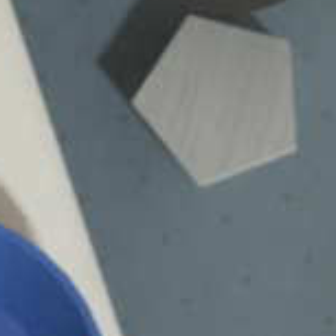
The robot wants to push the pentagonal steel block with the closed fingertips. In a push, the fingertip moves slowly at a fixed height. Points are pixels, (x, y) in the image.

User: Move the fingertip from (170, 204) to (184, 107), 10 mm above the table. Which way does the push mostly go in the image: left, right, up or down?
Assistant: up

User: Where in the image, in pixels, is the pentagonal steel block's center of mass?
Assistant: (223, 101)

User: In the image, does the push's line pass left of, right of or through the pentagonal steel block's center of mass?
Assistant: Left of it

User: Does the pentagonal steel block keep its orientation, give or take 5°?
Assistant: No.
